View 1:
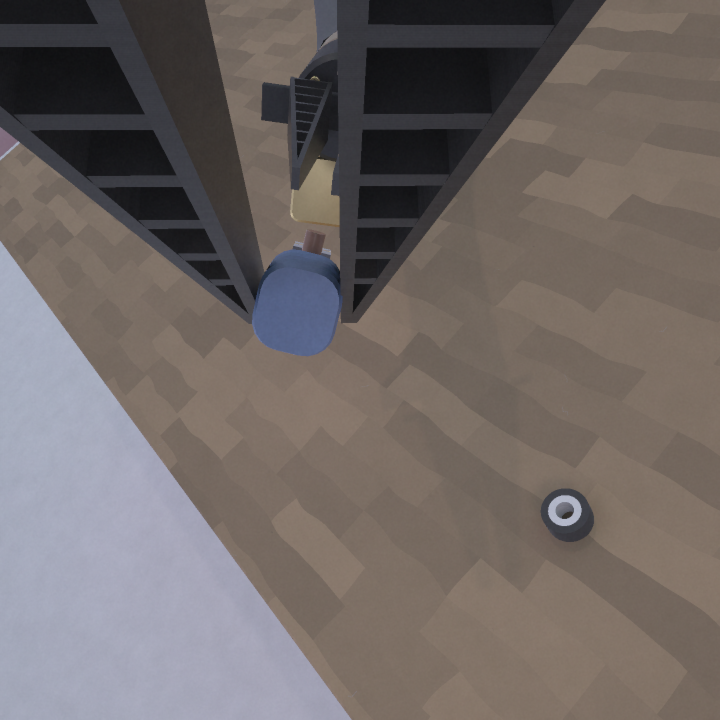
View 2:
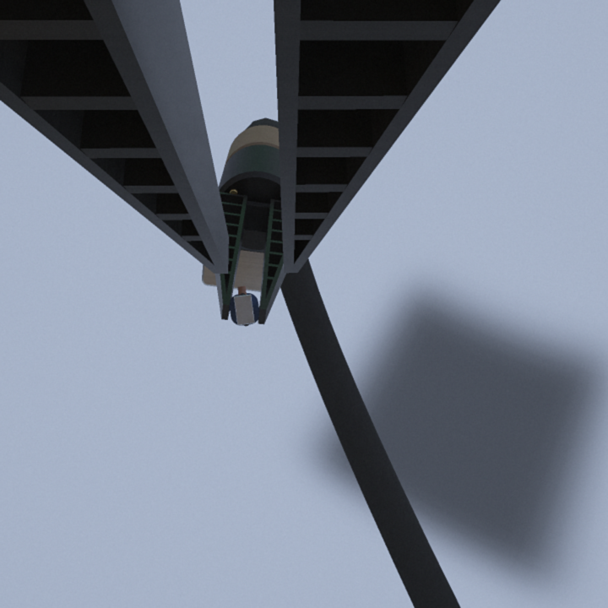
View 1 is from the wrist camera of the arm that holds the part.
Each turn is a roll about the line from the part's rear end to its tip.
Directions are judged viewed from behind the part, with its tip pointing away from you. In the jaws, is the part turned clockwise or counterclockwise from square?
clockwise

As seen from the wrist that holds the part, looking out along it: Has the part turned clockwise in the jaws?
yes
